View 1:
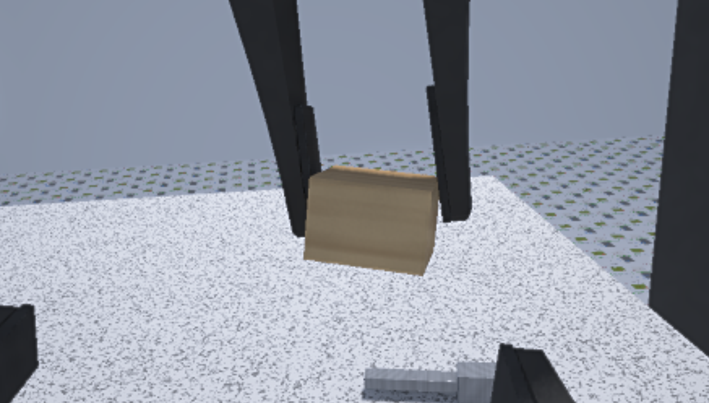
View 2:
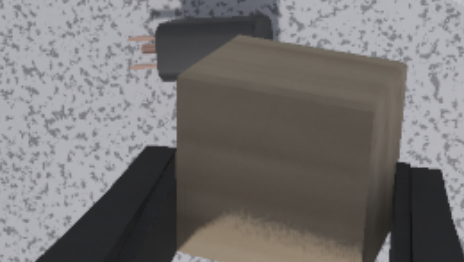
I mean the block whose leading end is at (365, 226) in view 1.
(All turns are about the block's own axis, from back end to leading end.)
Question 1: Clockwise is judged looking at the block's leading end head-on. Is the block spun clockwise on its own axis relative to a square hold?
yes
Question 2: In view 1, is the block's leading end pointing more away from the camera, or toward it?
toward
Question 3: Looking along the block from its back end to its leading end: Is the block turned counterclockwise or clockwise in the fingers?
counterclockwise
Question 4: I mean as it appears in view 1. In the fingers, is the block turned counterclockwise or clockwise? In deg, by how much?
clockwise, 13°
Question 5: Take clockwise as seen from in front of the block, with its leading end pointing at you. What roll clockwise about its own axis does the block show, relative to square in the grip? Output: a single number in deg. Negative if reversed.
13
